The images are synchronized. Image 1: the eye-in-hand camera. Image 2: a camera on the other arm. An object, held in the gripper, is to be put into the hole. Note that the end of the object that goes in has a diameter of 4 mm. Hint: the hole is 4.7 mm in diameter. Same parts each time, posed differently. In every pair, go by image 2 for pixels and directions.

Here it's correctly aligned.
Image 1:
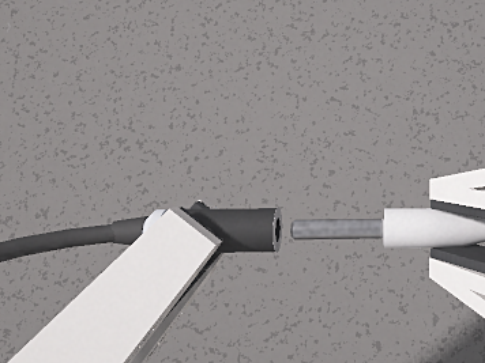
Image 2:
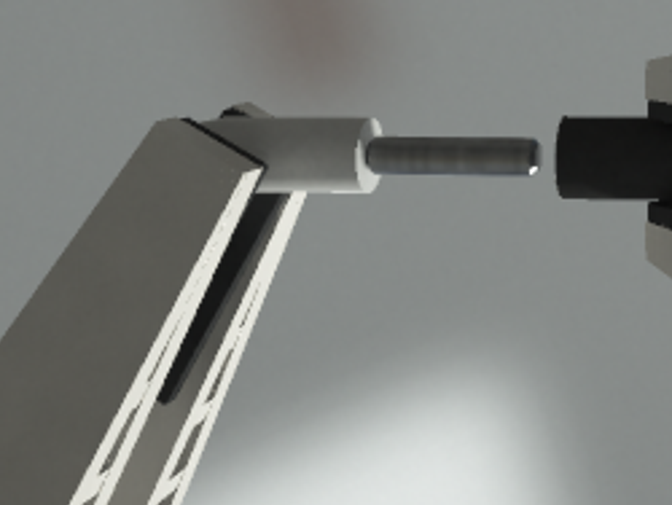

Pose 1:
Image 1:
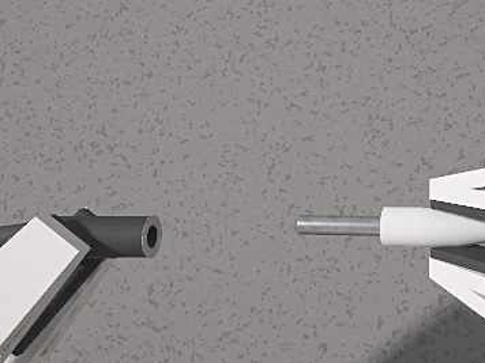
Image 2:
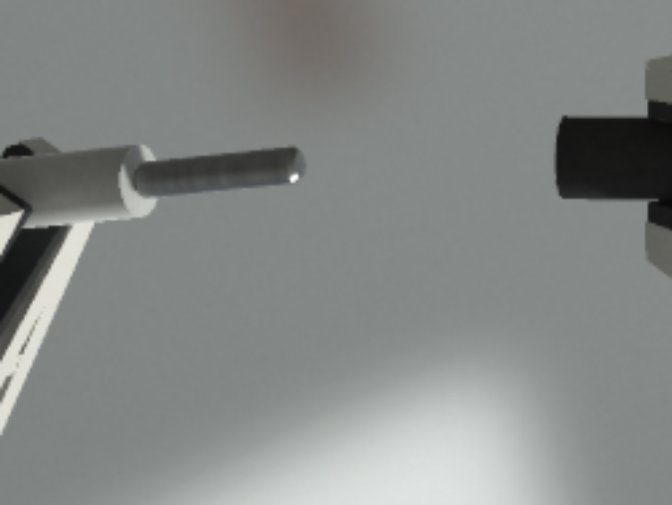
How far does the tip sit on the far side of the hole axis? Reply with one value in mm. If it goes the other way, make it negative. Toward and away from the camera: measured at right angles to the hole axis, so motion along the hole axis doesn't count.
2.8

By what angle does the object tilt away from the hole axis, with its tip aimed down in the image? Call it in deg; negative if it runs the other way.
-6

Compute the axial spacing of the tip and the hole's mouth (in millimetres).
29.4 mm

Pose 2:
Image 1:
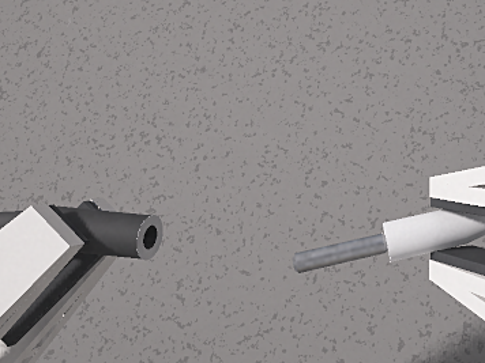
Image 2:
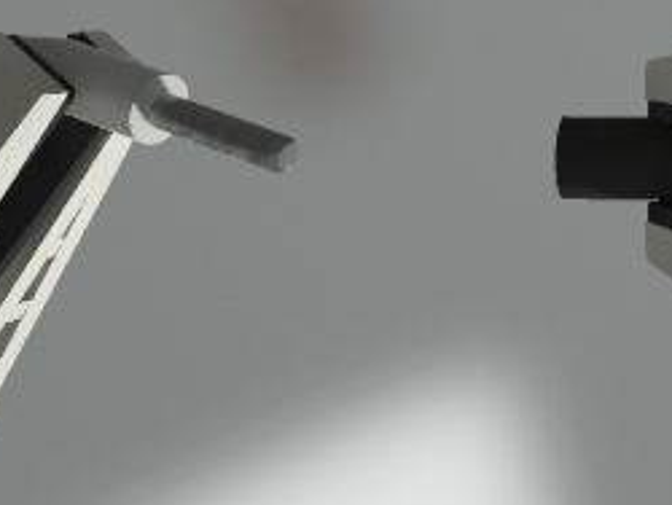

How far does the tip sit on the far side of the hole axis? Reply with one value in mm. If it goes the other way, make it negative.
-2.4

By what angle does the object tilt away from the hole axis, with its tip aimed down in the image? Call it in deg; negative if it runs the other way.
16

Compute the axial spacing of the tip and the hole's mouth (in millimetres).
28.6 mm

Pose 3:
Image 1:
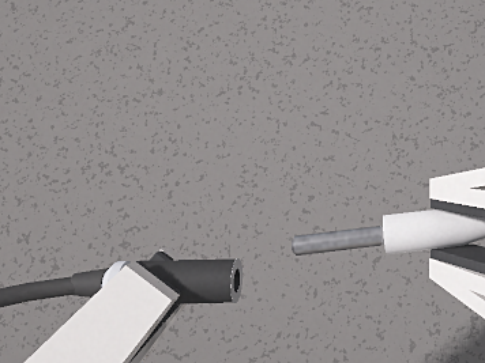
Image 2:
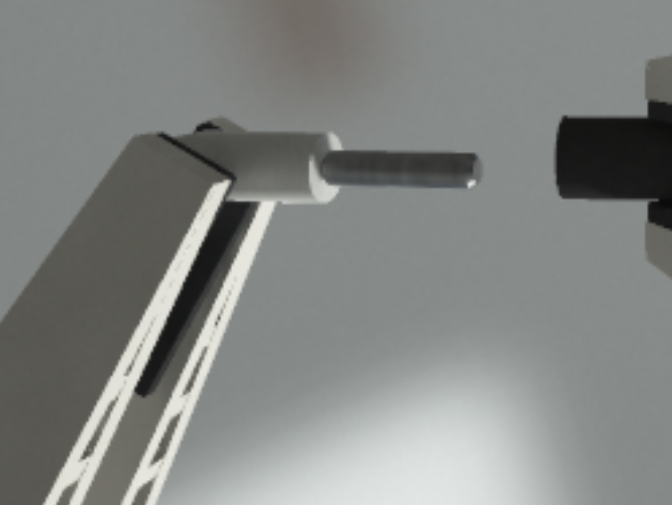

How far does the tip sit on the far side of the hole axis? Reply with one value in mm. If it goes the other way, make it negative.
7.5

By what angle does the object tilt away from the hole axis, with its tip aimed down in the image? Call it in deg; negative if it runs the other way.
0

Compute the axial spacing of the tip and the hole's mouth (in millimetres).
11.3 mm

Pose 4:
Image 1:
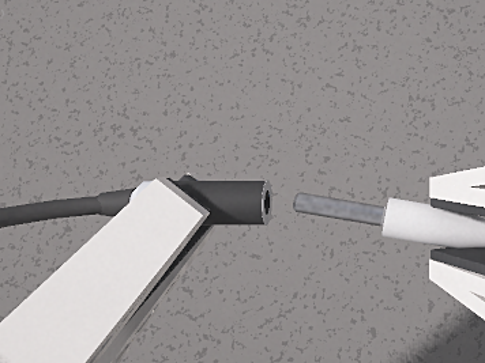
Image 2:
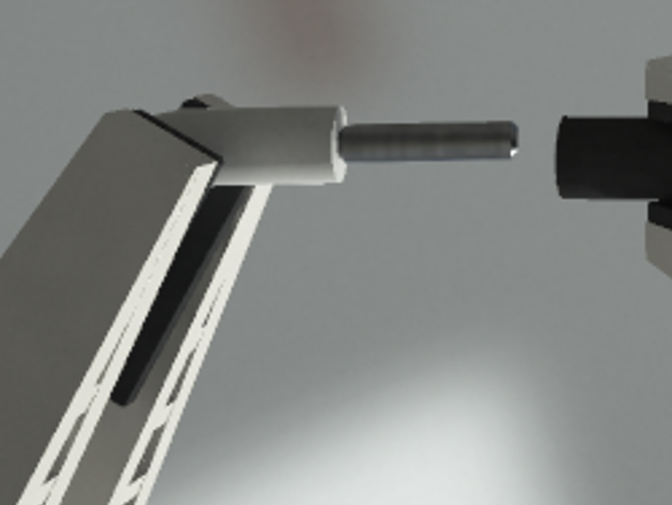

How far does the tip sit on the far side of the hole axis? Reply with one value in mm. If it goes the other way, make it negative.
-0.2

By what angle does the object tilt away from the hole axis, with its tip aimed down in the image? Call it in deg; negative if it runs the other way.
-2

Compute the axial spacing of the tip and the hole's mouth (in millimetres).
4.9 mm

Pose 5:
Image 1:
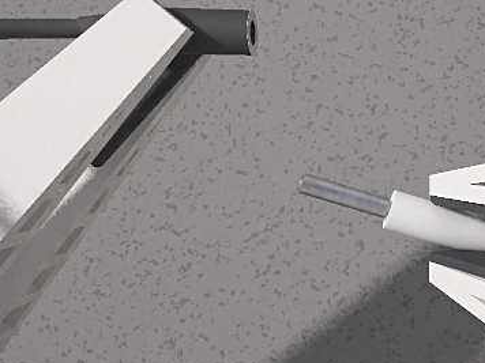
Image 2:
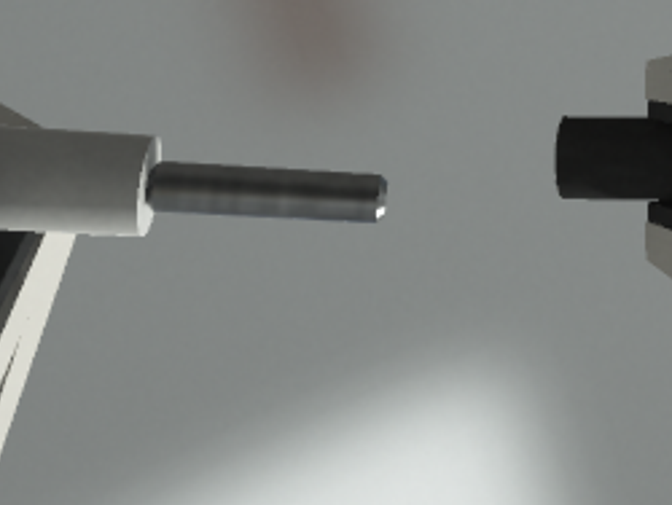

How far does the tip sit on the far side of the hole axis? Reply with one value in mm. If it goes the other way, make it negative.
-28.0

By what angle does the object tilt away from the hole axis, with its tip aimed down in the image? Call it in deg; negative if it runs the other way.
3

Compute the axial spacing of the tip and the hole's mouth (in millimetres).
8.6 mm
